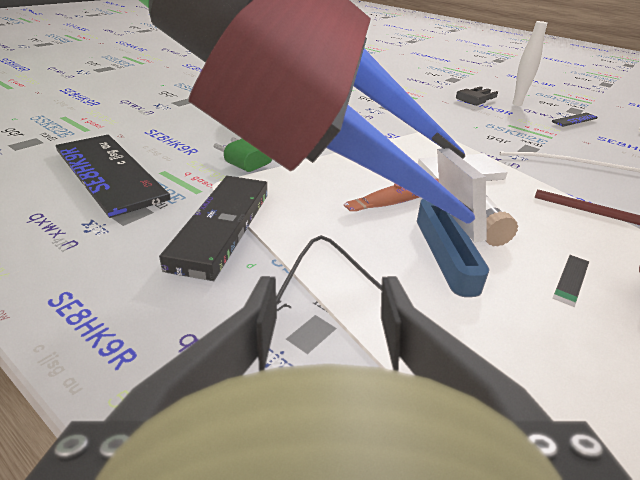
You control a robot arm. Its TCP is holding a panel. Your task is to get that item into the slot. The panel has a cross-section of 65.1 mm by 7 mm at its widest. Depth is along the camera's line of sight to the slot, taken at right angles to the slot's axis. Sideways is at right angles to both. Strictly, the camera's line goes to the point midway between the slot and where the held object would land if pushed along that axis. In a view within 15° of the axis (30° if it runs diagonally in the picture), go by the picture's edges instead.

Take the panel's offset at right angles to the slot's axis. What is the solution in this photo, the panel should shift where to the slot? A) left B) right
A
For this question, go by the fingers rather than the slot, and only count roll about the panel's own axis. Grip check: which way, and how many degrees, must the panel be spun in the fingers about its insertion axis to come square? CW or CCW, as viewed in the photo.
CW 15°
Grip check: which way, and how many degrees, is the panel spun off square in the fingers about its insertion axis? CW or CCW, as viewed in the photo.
CCW 15°
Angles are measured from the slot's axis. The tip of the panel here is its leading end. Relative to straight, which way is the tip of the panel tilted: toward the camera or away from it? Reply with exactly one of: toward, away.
toward
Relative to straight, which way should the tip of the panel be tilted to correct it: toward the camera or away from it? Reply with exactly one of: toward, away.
away
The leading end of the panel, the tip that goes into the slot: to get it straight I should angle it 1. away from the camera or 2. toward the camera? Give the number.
1
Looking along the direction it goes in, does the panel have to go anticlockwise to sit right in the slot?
Yes
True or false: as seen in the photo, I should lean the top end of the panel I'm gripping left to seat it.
False
